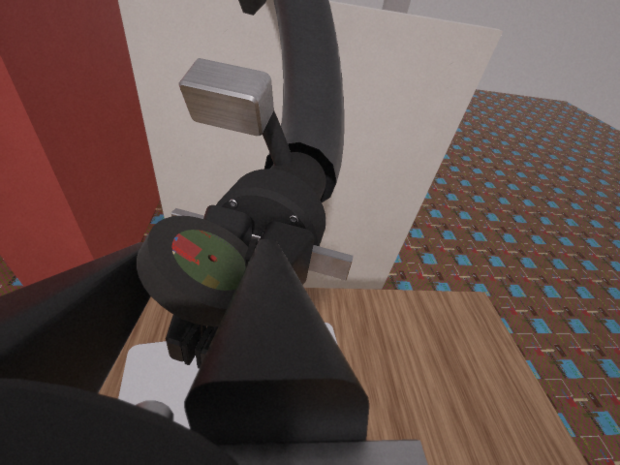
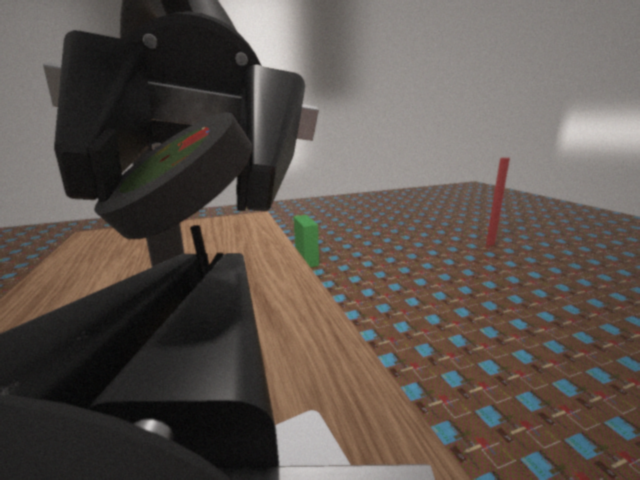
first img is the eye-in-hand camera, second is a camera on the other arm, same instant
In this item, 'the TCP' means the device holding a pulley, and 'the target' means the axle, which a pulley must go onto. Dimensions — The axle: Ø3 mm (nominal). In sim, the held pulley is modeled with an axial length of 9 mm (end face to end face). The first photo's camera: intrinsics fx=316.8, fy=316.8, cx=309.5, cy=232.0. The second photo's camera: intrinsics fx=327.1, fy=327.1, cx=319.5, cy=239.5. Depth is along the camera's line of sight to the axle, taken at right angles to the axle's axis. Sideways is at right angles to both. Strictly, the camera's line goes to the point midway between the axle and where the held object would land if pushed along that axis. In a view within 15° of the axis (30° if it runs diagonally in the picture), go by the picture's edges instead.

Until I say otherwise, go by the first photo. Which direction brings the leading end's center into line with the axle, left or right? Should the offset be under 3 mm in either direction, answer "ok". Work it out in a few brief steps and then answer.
Leading end at (199, 276), axle at (202, 300)
Gap along the axis ≈ 12.4 mm
Pushed straight on, it lands at (200, 302)
Its miss has a component of 2.5 px left
Scale that way ≈ 2.85 px/mm
Offset = 2.5 / 2.85 = 0.9 mm
=> ok
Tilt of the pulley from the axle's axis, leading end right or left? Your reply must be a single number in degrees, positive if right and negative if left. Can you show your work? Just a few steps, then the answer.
Leading end at (199, 276)
10 mm back along its center line: (213, 257)
If it were straight, that would be at (199, 253)
The difference has a component of 14.1 px right
At about 3.12 px/mm, that's 14.1 / 3.12 = 4.5 mm
Its rear end leans asin(4.5 / 10) = 27° that way, so its leading end points left
=> -27
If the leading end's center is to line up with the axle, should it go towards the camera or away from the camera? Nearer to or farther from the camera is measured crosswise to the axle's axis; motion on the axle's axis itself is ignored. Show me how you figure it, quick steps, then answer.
The first photo: leading end at (199, 276), axle at (202, 300)
The second photo: leading end at (188, 186), axle at (195, 227)
Let g be the gap along the axis, d the offset away from the first photo's camera, and s the offset to the right in the first photo
s ≈ -0.9 mm
In the first photo it looks 8.5 mm out along the axis: 0.73 g + 0.68 d = 8.5
In the second photo it looks 11.5 mm out along the axis: 0.89 g - 0.46 d - 0.05 s = 11.5
Solving: g = 12.4 mm, d = -0.8 mm
=> Away
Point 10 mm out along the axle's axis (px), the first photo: (202, 280)
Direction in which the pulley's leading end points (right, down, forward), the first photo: [-0.60, 0.71, 0.37]
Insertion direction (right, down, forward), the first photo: [-0.16, 0.85, 0.50]
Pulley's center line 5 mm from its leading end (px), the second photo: (176, 171)
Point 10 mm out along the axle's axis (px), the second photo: (188, 196)
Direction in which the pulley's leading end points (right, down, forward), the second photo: [0.44, 0.68, 0.58]
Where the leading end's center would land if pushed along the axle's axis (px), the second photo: (197, 225)
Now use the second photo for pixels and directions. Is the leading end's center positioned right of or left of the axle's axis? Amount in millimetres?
Right, 0.8 mm
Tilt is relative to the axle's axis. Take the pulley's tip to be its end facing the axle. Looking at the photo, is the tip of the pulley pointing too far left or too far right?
It's pointing too far right.
